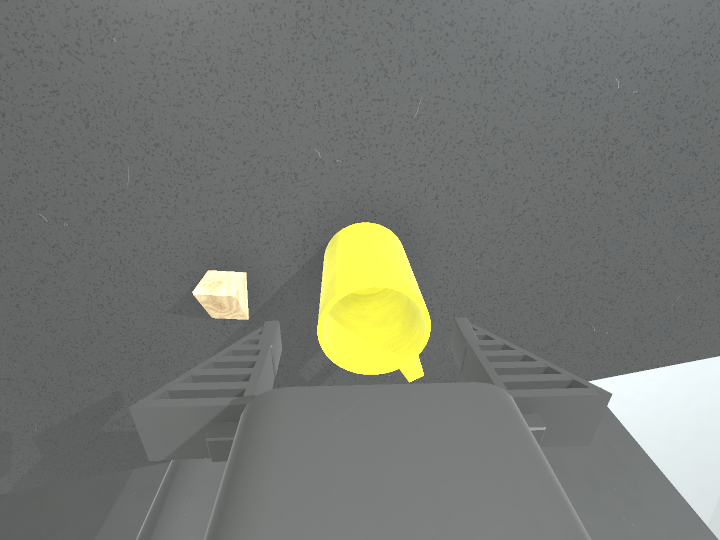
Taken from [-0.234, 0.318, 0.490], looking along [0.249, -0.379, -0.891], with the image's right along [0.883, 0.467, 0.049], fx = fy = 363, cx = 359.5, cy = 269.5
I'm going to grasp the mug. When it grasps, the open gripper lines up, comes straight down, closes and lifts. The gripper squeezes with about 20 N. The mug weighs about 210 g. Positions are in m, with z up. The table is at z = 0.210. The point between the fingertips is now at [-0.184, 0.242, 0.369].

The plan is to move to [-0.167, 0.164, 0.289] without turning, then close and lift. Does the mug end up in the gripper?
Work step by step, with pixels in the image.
Open fingertips: [276, 355] and [376, 352]
Their height above the table: 0.079 m
Way in: a finger hits the mug at [387, 372].
Answer: No

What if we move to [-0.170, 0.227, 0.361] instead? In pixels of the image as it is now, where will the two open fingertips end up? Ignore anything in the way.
[298, 358] and [452, 355]

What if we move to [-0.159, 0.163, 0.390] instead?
[256, 510] and [410, 504]

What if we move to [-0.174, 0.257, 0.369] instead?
[319, 315] and [493, 312]

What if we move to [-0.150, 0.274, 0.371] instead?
[391, 308] and [565, 306]
